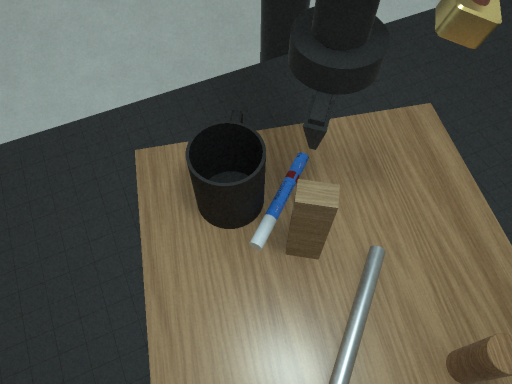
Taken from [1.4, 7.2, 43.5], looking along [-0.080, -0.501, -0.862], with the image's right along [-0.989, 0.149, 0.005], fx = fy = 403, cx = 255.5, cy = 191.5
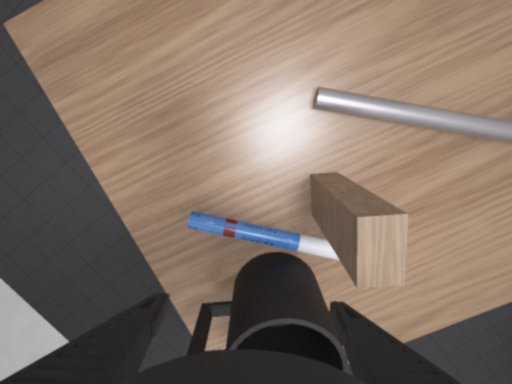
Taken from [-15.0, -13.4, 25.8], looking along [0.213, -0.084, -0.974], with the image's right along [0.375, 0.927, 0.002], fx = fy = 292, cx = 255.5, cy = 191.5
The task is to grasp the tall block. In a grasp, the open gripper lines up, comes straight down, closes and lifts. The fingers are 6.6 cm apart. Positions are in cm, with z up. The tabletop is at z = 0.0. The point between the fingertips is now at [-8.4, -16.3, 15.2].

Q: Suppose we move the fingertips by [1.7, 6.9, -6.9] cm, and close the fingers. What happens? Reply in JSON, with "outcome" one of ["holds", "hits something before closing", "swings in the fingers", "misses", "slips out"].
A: {"outcome": "holds"}

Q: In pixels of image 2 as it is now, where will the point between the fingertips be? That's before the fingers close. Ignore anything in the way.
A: [362, 224]
